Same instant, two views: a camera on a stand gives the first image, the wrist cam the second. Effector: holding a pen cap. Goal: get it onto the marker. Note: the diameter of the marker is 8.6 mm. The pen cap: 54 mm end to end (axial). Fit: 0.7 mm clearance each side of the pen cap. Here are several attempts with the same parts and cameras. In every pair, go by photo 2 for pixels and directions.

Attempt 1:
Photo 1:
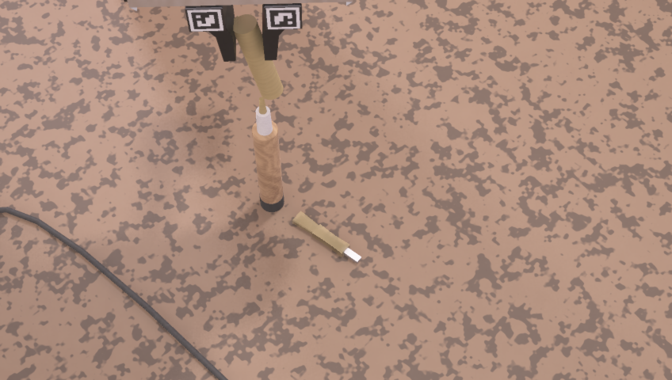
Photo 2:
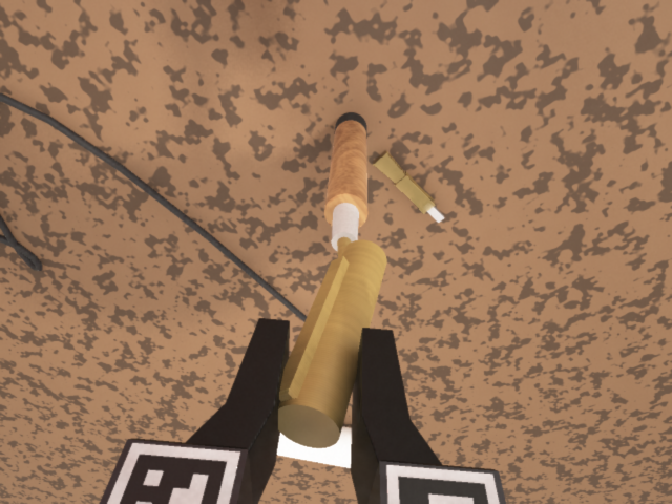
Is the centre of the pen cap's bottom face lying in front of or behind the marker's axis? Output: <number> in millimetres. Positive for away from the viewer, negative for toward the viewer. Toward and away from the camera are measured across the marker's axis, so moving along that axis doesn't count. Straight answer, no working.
-3.6

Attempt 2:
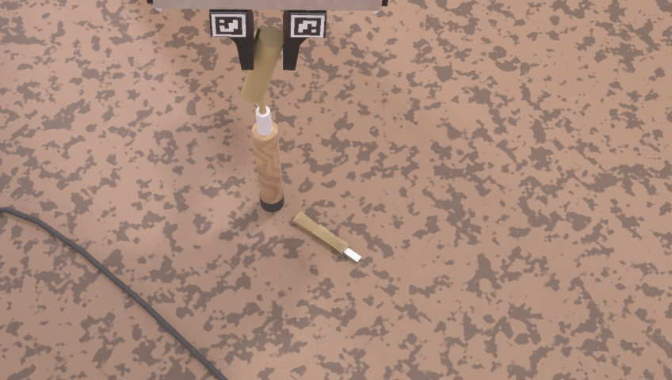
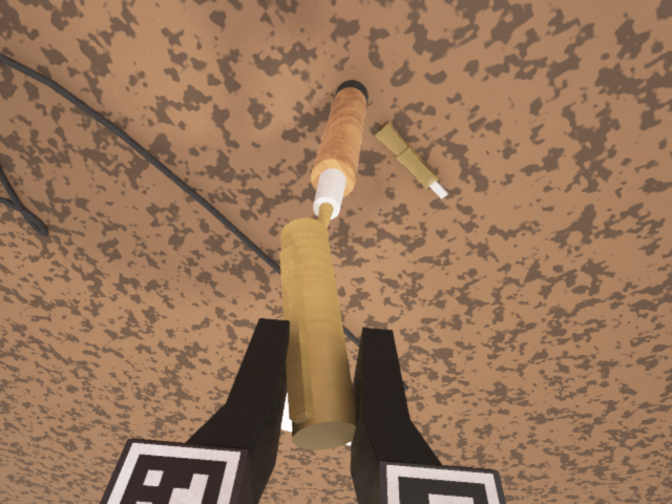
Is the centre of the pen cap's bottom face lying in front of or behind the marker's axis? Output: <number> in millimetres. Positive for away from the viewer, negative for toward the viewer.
-0.1

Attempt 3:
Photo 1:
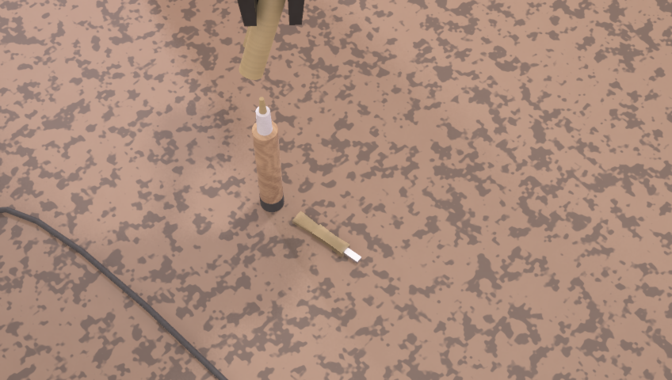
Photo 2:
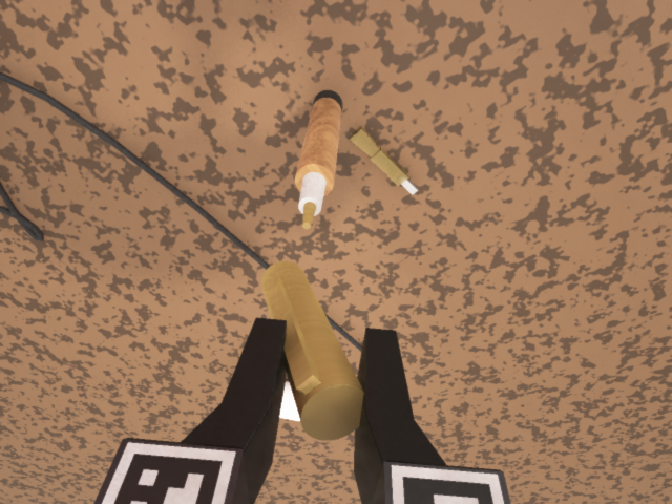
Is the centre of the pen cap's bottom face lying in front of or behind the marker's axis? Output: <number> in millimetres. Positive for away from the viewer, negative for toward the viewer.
2.5

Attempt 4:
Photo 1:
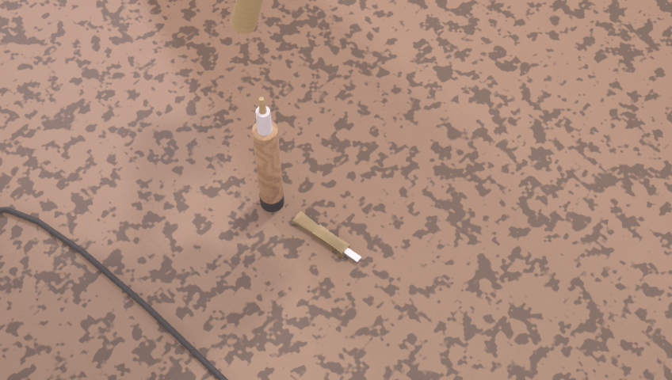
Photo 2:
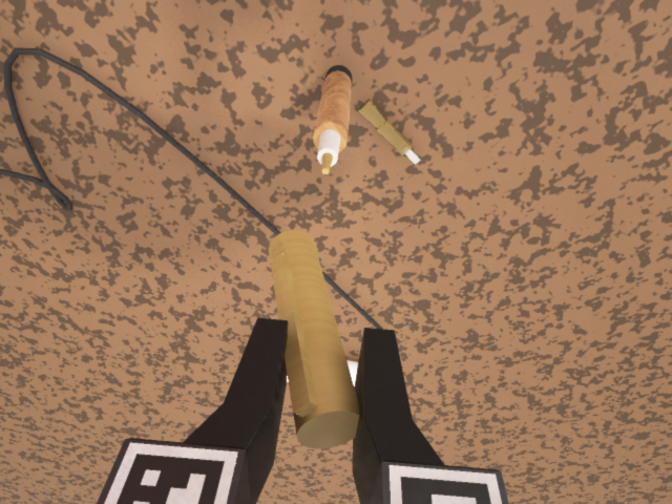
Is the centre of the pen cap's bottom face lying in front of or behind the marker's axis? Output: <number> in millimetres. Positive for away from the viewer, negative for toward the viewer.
-4.4

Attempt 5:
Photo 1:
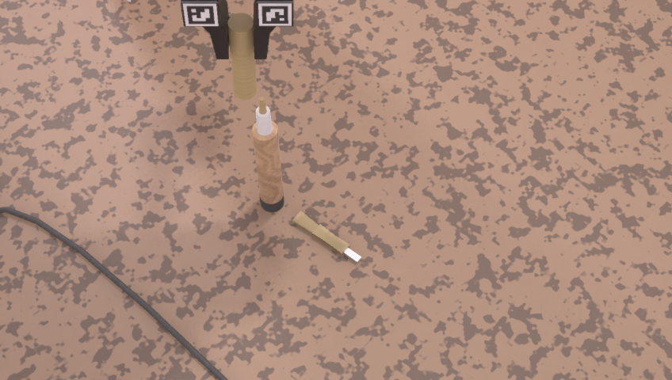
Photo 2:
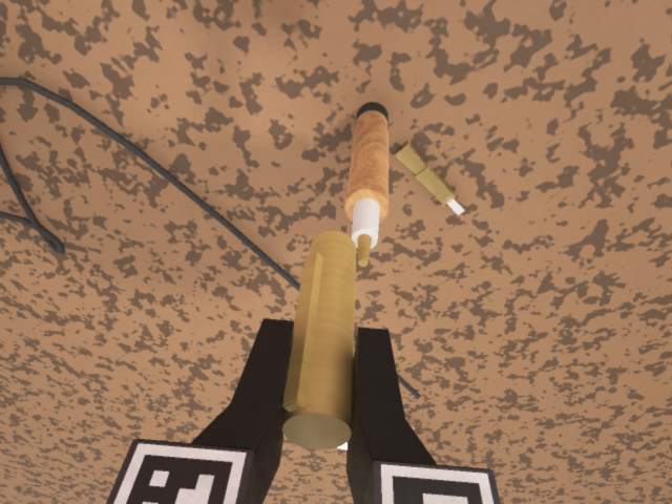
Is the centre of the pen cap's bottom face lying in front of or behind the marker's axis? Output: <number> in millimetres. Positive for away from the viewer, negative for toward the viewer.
-4.8
